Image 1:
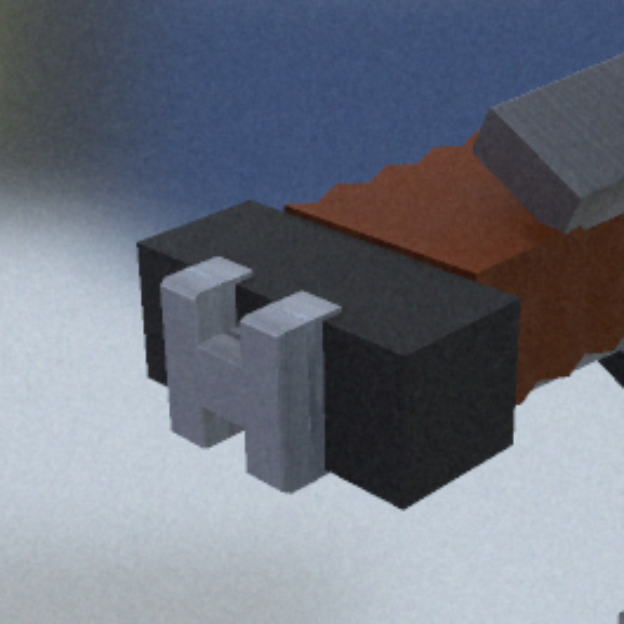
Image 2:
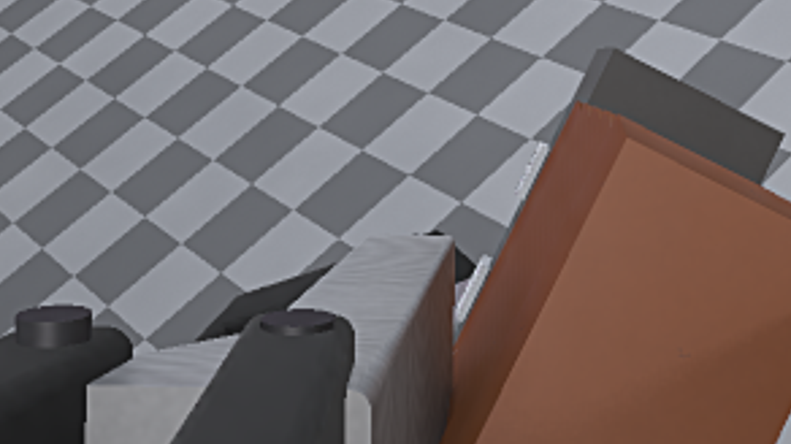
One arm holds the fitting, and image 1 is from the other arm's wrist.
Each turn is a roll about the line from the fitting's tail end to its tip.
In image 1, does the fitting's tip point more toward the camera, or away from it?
toward

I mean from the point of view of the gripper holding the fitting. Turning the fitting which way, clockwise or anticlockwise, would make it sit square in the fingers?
anticlockwise

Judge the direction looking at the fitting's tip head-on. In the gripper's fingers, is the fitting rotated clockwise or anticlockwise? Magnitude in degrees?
anticlockwise, 26°
